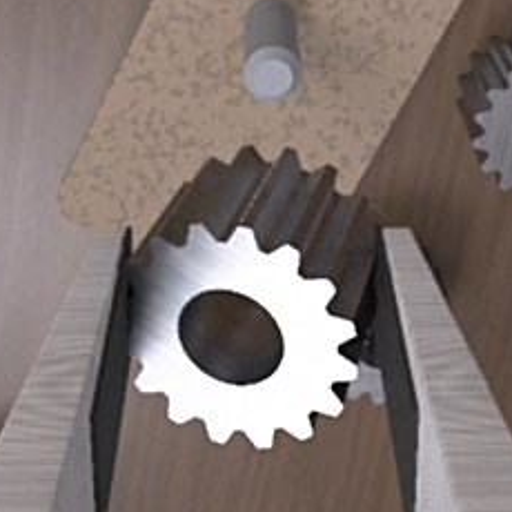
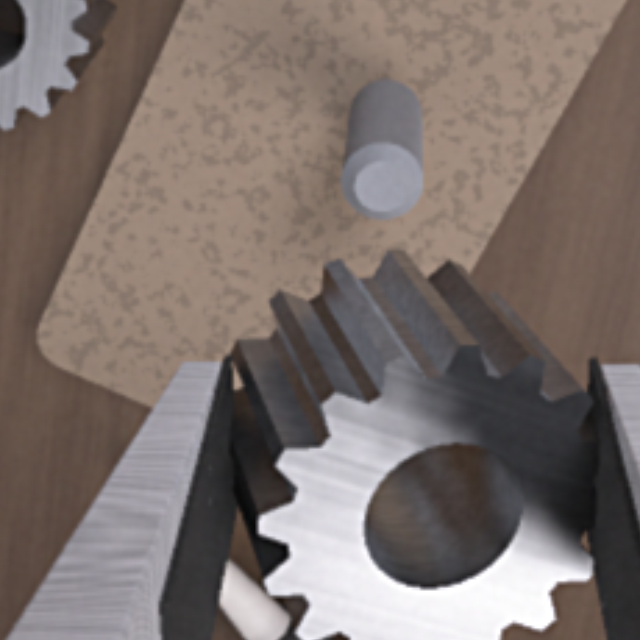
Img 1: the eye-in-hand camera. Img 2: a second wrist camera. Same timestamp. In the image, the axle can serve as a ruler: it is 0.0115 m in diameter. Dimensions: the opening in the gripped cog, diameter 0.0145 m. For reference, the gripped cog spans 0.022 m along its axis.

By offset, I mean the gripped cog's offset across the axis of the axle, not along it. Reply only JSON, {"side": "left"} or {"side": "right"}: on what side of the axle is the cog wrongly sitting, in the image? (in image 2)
{"side": "right"}
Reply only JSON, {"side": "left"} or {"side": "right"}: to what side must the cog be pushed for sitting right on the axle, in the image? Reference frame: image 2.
{"side": "left"}
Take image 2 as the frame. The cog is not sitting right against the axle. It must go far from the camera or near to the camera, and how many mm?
Far from the camera, by 0.8 mm.
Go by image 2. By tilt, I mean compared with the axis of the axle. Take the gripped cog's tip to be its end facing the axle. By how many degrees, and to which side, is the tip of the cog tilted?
17° to the left
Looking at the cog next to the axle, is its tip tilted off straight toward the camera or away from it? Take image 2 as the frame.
Its tip is tilted off away from the camera.
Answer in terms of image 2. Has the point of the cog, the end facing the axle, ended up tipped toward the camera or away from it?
Away from it
